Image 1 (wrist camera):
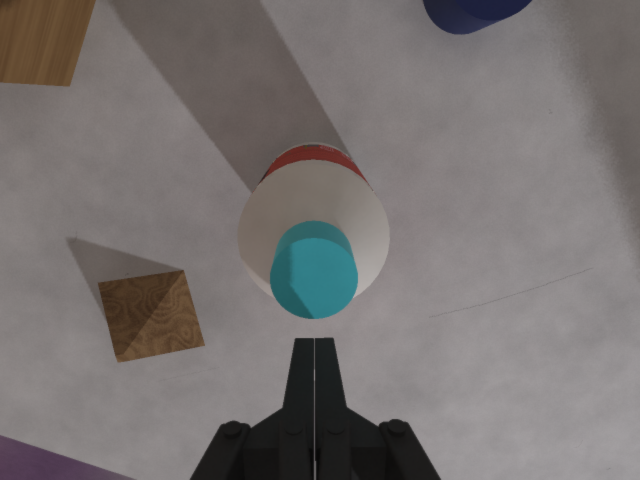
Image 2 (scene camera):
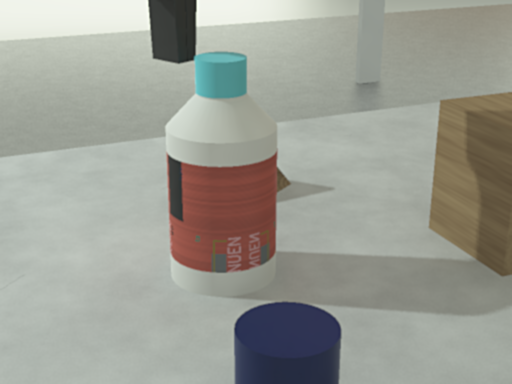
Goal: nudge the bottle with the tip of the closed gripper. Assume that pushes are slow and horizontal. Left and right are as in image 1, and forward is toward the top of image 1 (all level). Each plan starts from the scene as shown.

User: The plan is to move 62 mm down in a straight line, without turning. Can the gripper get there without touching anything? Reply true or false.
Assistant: false

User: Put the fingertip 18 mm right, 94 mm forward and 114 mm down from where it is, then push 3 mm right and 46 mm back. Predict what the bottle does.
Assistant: It slides along, and stays upright.

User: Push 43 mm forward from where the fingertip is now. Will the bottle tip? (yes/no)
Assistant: yes

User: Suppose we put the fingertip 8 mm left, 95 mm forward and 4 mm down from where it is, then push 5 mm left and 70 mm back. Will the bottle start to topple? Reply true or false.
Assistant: true

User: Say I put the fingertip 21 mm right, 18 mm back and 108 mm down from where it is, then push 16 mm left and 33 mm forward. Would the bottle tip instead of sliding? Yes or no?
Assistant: No

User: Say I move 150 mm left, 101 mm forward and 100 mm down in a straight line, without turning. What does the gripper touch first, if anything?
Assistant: The wooden block
